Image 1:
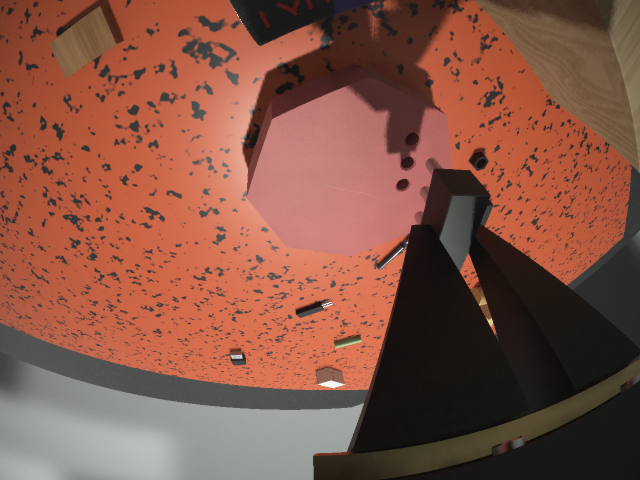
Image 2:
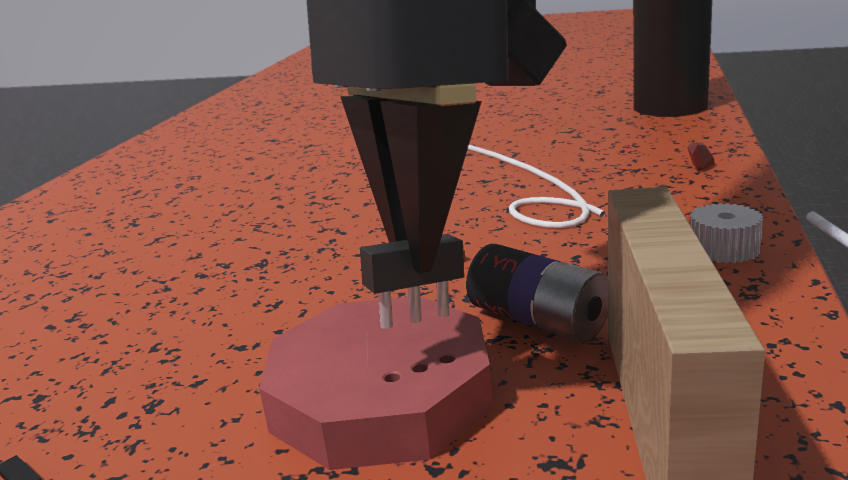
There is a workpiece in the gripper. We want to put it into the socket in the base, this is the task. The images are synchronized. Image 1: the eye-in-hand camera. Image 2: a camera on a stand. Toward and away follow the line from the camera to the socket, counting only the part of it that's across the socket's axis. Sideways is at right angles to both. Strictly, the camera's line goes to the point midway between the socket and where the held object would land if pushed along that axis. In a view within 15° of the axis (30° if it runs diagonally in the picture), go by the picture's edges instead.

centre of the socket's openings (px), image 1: (408, 163)
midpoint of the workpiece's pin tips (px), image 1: (425, 191)
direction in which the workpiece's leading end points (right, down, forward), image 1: [-0.03, -0.66, 0.75]
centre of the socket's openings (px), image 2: (419, 367)
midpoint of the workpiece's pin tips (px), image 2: (415, 320)
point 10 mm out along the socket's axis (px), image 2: (417, 345)
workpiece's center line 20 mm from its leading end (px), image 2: (413, 271)
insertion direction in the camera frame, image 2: [0.09, 0.91, 0.40]
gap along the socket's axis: 20 mm
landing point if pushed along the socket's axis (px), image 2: (420, 365)
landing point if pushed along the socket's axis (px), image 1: (406, 162)

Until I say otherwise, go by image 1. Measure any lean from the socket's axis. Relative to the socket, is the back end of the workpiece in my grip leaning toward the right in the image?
No

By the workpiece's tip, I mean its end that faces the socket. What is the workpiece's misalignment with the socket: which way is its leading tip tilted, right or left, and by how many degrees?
Right, 1.7 degrees

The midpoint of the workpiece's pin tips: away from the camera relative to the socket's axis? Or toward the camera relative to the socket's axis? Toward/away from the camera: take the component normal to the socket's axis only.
toward

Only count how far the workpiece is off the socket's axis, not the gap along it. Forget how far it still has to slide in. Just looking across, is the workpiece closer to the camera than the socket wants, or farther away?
closer

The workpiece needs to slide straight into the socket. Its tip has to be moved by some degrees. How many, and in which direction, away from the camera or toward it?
9.6 degrees, toward the camera.

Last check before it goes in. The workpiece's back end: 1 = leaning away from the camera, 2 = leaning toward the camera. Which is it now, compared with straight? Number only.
2

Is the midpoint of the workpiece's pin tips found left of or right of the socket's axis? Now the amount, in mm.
0 mm

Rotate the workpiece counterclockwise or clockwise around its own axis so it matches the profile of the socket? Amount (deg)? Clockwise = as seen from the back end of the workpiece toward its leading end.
0.0°

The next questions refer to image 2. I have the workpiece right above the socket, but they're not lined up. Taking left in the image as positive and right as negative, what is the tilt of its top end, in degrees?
-3.3°

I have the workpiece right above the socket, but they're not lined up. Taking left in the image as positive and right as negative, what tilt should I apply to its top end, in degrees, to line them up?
3.3°

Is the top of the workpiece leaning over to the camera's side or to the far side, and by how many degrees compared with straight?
To the far side, 9.2 degrees.
